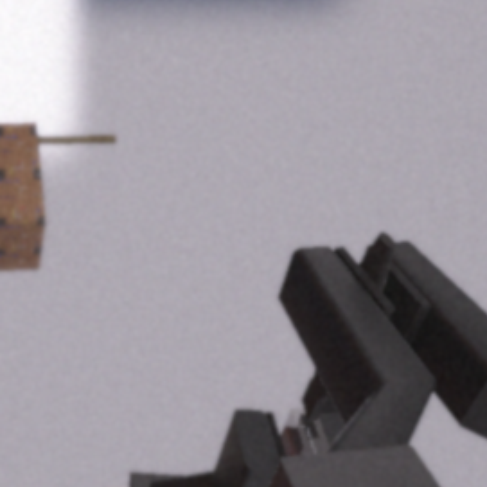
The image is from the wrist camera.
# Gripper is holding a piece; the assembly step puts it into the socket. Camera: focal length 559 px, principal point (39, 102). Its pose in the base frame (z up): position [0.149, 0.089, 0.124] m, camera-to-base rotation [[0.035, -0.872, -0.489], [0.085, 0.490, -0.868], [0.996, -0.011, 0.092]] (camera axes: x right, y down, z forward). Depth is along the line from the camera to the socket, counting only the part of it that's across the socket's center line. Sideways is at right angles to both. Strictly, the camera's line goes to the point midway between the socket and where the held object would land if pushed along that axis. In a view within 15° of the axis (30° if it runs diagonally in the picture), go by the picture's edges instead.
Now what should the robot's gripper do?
Turn the piece 2 degrees anticlockwise, as seen from its rear end. Shift the piece 1.2 mm to the right and 1.6 mm further from the camera. Then push it straight in.
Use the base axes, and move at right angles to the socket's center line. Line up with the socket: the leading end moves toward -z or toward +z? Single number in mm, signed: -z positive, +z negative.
-2.0
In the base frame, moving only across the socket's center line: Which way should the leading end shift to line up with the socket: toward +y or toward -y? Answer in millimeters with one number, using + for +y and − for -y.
-0.3
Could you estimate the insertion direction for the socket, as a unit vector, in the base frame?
[-1.00, 0.00, 0.00]
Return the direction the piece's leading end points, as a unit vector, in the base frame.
[-1.00, -0.01, 0.01]
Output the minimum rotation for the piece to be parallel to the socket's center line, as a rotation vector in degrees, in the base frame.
[0, 0, -1]
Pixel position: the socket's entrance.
(309, 427)
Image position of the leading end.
(309, 411)
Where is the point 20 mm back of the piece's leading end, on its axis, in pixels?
(336, 351)
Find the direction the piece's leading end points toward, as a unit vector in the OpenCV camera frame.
[-0.03, 0.87, 0.50]
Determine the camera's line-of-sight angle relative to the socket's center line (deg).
39
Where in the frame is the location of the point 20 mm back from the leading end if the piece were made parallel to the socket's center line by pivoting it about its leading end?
(336, 350)
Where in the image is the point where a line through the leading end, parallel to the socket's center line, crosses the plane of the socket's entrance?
(301, 428)
